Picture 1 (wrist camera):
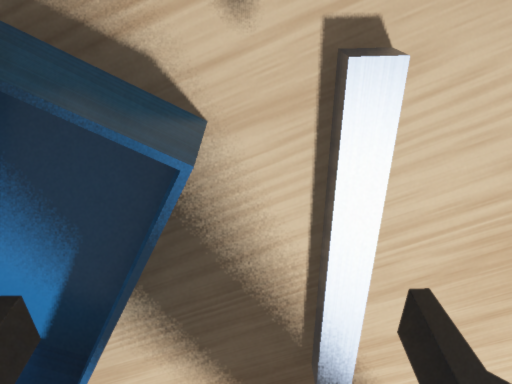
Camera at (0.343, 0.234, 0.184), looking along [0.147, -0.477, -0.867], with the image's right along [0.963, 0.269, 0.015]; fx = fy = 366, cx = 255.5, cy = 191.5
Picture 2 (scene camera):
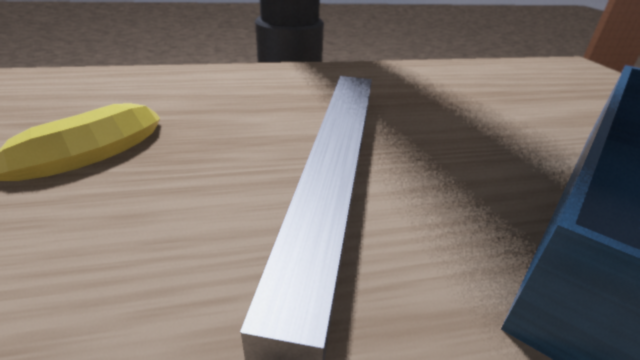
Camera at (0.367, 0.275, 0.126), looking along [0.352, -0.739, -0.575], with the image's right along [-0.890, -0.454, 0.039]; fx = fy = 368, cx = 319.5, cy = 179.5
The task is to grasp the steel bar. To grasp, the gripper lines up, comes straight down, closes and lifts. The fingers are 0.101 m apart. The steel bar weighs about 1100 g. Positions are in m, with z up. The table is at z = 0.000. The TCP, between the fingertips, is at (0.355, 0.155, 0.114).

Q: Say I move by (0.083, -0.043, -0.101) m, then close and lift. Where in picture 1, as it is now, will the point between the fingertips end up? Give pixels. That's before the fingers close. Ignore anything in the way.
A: (350, 255)

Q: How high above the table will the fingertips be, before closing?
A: 0.013 m

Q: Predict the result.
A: It's held firmly, and lifts cleanly.

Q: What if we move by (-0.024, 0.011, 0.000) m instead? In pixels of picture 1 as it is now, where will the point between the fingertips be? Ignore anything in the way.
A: (134, 268)

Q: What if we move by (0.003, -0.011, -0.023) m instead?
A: (225, 284)

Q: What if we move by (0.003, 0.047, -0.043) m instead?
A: (270, 109)

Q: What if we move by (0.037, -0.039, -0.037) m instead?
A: (289, 323)

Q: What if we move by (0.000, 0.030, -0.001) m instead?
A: (245, 227)

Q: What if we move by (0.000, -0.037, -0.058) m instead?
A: (209, 269)

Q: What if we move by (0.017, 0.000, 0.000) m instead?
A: (278, 325)
